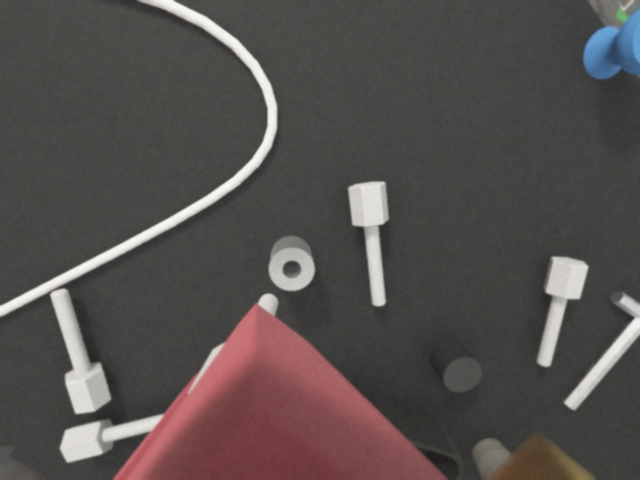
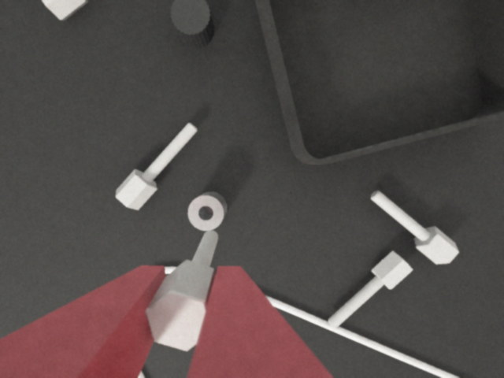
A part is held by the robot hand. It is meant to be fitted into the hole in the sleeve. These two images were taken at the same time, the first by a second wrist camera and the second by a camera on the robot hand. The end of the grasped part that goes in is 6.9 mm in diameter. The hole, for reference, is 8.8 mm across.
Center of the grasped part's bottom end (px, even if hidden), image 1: [268, 302]
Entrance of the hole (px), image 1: [291, 269]
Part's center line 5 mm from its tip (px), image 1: [267, 307]
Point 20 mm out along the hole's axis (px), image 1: [292, 285]
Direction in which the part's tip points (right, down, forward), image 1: [-0.02, -0.21, 0.98]
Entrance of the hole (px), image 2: [205, 213]
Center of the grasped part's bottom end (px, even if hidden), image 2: [211, 236]
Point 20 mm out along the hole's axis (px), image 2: [199, 220]
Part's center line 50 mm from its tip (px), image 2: [189, 294]
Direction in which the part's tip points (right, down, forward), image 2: [-0.02, -0.21, 0.98]
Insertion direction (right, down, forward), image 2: [-0.02, -0.11, 0.99]
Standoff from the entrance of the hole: 31.2 mm
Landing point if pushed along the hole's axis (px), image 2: [218, 222]
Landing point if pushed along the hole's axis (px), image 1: [272, 274]
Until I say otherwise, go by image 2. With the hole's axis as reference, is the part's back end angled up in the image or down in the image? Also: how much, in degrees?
Down, 6 degrees
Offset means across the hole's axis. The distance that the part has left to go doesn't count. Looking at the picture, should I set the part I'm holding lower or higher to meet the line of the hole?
higher
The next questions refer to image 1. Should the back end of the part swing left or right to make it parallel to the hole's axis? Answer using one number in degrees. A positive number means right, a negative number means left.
5
